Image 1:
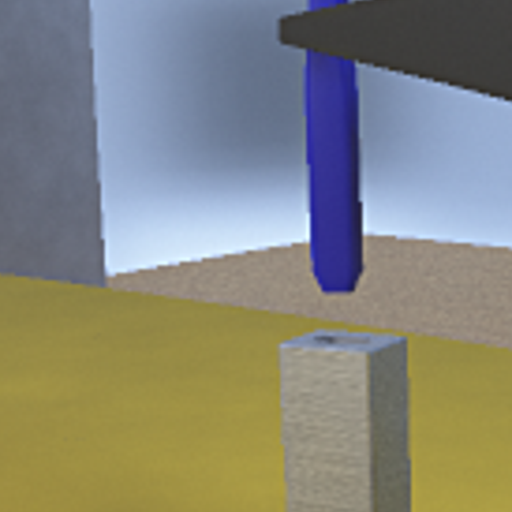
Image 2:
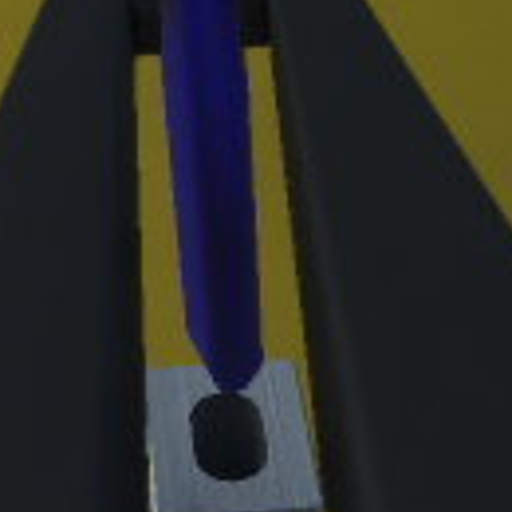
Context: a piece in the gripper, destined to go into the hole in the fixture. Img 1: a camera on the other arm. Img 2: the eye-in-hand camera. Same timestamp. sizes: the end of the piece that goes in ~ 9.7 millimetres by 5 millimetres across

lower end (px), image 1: x=338, y=291
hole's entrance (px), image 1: x=342, y=339
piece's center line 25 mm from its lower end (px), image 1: x=333, y=157
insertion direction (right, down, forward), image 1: [0.03, 0.94, 0.33]
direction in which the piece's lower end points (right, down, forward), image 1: [0.03, 0.92, 0.40]
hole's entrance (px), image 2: x=228, y=435
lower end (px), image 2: x=226, y=370
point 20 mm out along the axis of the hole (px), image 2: x=232, y=292
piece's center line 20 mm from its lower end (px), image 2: x=214, y=221
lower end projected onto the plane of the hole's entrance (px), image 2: x=224, y=432
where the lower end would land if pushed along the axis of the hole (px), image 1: x=340, y=340
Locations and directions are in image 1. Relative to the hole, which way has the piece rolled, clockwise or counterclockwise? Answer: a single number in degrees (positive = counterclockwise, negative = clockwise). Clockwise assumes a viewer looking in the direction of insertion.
16
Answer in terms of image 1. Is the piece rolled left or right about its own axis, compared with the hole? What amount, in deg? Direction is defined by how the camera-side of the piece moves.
right, 16°
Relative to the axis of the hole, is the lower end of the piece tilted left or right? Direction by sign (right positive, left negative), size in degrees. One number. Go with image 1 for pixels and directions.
0
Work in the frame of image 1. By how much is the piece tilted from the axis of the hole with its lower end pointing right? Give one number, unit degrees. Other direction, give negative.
0
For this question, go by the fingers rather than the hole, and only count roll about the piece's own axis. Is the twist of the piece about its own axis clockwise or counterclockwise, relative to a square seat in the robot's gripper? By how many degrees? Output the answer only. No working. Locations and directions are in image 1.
counterclockwise, 19°
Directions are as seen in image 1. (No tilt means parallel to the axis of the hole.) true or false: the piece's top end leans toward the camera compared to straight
true
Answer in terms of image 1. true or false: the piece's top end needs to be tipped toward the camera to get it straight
false
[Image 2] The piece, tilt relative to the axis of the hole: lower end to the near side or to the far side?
far side
